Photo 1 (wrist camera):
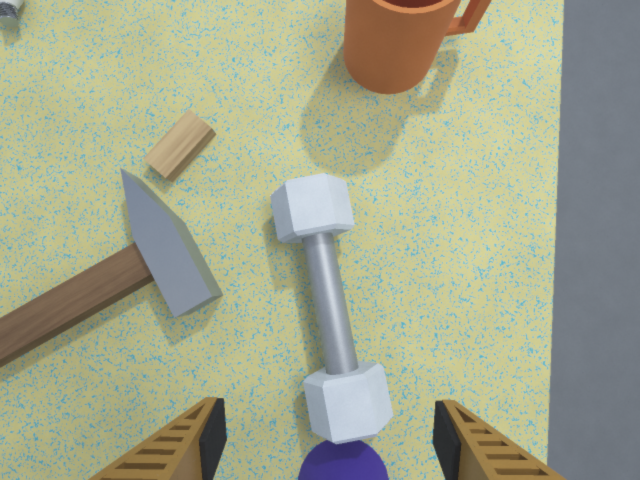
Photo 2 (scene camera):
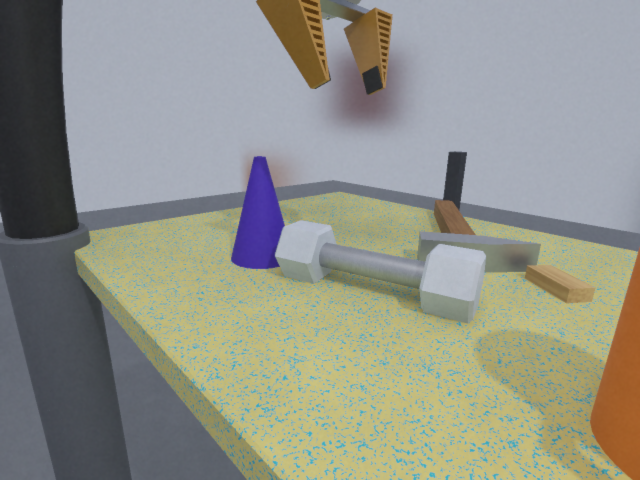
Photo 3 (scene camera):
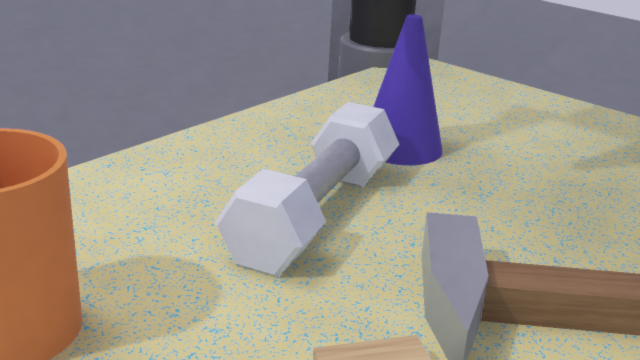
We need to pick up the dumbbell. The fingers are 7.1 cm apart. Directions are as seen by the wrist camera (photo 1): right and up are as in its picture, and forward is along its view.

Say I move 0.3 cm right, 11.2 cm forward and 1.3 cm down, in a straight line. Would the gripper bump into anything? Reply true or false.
false

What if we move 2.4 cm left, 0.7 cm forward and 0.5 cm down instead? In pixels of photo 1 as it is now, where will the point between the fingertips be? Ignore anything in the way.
[260, 425]
